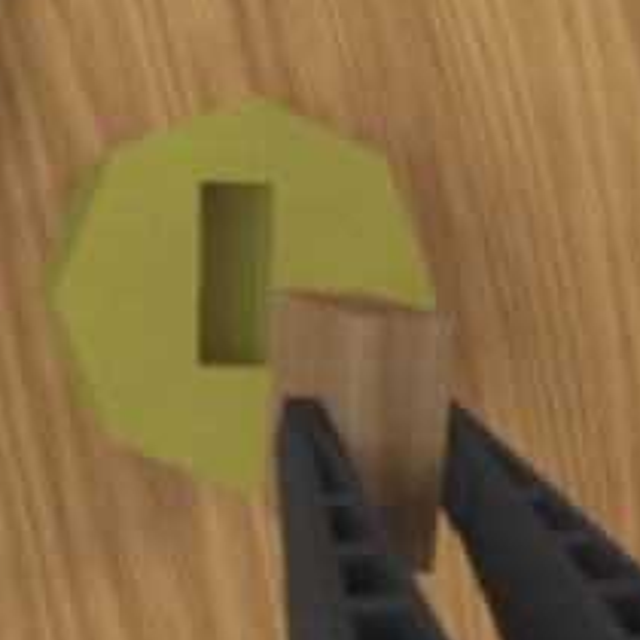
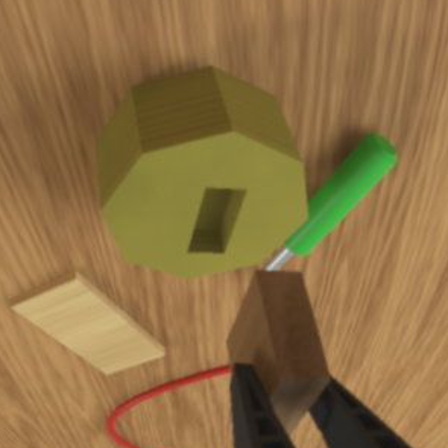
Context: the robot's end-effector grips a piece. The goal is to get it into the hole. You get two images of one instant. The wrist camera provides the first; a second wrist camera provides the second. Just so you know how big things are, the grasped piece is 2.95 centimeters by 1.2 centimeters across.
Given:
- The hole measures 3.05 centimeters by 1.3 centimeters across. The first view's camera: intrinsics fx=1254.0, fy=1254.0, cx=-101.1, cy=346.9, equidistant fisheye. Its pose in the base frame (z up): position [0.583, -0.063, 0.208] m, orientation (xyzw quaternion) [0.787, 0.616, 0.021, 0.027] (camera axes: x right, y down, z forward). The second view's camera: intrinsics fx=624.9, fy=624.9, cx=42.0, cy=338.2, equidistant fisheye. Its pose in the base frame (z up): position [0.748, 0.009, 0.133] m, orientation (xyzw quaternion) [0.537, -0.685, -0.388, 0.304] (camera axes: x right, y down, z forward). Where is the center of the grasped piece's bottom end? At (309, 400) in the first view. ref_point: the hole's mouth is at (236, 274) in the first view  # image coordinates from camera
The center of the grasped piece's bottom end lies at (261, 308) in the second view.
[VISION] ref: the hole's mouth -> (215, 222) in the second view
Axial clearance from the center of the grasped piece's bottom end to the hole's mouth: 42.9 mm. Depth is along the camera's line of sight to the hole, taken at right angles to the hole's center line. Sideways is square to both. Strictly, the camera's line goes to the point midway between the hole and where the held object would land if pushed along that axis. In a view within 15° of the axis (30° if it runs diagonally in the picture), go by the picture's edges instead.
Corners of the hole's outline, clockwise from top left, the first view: (199, 181), (274, 183), (272, 366), (197, 366)
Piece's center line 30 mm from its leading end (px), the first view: (398, 449)
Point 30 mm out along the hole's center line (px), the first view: (292, 276)
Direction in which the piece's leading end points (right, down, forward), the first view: [-0.02, -0.14, 0.99]
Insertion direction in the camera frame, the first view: [0.00, -0.07, 1.00]
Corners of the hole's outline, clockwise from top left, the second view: (205, 187), (247, 189), (224, 253), (186, 252)
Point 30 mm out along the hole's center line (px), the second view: (232, 302)
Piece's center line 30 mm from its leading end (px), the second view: (283, 412)
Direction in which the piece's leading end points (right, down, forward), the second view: [0.02, -0.82, 0.57]
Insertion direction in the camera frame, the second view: [0.00, -0.86, 0.51]
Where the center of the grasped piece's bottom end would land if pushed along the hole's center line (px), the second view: (231, 186)
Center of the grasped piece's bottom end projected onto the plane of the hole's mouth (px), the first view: (227, 372)
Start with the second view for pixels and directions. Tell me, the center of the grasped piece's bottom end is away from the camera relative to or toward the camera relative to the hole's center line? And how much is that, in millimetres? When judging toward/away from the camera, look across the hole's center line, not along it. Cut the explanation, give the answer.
Toward, 14.5 mm
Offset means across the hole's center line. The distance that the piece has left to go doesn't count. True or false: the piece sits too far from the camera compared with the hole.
False
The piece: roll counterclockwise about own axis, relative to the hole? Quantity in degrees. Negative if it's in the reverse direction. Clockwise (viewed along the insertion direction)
0
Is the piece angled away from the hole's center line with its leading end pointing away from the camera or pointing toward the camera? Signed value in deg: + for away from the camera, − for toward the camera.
4
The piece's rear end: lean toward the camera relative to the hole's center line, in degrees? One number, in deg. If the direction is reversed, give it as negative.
4
